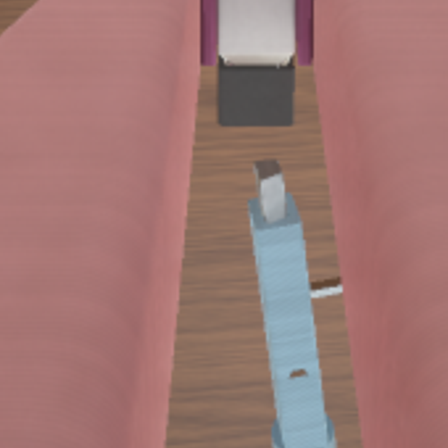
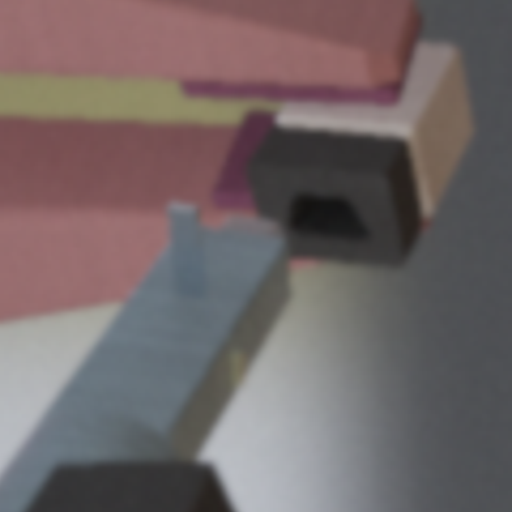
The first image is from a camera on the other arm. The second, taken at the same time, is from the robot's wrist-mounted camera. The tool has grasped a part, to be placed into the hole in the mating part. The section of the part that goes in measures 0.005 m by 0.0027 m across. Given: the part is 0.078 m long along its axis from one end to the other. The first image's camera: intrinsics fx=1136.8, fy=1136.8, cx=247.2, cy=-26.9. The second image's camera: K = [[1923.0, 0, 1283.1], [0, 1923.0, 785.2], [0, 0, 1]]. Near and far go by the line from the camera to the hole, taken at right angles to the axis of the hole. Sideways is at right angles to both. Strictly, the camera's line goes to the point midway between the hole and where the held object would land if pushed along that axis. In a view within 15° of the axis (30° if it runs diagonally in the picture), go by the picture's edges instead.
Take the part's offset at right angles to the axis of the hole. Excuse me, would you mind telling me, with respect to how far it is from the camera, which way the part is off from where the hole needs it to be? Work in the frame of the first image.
Too near the camera
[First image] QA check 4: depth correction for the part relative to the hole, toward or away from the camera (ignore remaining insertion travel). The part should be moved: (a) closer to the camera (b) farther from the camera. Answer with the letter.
b
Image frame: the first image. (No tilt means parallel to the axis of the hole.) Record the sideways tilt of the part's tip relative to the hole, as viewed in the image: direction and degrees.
Left, 7°
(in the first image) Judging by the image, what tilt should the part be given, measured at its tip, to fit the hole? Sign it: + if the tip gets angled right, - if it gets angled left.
7°
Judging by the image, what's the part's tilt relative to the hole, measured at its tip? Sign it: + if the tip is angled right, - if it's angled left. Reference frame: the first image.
-7°
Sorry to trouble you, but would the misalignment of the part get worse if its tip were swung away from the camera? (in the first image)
No
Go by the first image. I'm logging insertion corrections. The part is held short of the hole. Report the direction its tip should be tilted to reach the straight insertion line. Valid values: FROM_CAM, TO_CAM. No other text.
FROM_CAM
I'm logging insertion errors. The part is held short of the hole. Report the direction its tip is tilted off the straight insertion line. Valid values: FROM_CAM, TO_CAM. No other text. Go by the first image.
TO_CAM
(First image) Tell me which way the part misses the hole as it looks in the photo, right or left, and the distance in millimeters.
Right, 1 millimeter
